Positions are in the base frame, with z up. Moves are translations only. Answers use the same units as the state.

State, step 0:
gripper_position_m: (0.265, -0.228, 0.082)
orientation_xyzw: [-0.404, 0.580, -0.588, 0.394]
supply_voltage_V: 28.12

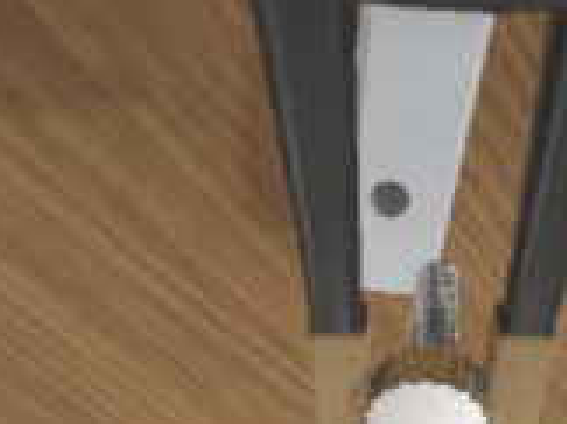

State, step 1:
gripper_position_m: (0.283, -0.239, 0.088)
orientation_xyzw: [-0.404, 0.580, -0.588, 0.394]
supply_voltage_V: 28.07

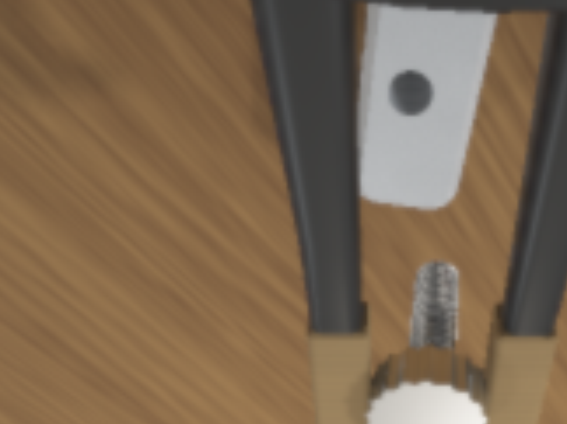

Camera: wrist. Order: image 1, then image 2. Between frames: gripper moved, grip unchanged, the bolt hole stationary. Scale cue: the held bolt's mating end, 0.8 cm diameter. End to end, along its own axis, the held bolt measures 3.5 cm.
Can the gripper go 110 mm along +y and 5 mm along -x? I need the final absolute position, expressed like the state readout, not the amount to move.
(0.278, -0.129, 0.088)
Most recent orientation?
[-0.404, 0.580, -0.588, 0.394]
